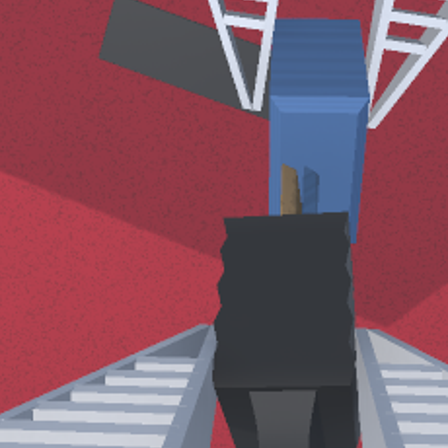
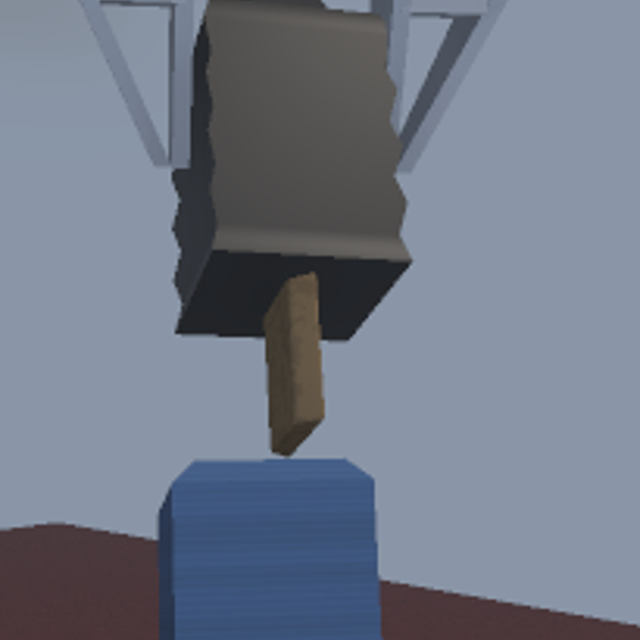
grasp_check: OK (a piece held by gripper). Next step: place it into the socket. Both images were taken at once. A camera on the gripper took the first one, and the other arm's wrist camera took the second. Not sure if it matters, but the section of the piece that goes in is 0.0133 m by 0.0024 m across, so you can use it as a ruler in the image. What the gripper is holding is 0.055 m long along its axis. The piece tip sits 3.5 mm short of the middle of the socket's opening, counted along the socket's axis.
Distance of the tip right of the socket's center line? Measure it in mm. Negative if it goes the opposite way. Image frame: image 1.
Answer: -3

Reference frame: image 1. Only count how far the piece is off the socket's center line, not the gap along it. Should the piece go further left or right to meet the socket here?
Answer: right

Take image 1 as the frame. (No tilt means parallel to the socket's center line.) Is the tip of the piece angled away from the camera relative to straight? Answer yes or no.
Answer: no

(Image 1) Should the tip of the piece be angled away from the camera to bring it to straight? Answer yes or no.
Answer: yes

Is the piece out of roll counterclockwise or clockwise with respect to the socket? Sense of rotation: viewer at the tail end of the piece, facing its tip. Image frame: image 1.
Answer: Counterclockwise

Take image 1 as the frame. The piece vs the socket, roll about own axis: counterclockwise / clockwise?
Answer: Counterclockwise

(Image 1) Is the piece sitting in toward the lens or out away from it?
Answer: in
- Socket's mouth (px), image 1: x=310, y=196
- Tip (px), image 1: x=292, y=188
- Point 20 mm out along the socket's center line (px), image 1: x=312, y=279
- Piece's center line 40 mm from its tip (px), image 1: x=289, y=409
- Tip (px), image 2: x=294, y=439
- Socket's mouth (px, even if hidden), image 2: x=255, y=482
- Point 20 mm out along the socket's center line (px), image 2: x=249, y=282
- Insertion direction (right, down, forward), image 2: [0.03, 0.98, -0.18]
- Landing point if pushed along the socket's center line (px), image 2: x=295, y=476
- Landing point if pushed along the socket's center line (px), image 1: x=292, y=175

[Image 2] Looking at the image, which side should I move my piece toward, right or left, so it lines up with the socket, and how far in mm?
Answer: Left, 4 mm

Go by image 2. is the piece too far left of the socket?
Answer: no
